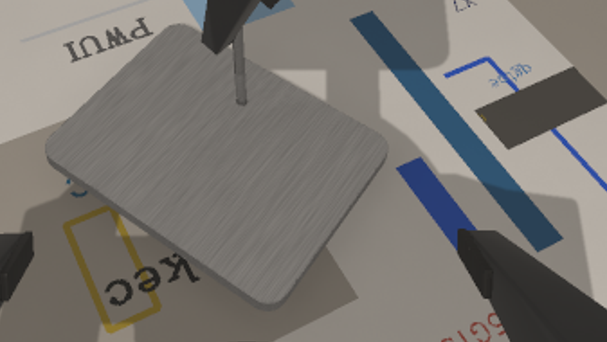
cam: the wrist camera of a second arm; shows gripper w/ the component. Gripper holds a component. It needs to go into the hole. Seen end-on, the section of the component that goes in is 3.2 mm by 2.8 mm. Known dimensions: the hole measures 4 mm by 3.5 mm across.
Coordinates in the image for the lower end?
(241, 98)

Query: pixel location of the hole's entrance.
(241, 101)

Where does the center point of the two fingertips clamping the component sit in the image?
(244, 19)

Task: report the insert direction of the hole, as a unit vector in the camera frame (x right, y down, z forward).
[-0.03, 0.66, 0.75]

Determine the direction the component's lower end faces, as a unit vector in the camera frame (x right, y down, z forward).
[0.04, 0.59, 0.80]

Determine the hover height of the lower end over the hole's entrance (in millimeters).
2 mm

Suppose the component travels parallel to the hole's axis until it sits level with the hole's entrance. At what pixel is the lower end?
(241, 101)

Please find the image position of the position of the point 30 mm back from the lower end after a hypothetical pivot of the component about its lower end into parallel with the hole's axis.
(245, 32)

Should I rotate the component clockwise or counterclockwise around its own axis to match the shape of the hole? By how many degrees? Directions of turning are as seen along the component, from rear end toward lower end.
Unclear from this view: somewhere between 7.0° clockwise and 44.0° counterclockwise. I'd look again from closer, or from another side.

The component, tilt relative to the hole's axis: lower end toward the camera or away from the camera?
Away

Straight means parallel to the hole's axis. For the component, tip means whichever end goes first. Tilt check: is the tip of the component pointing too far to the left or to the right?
right

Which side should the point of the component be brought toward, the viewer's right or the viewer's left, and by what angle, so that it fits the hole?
The viewer's left, 3.6°
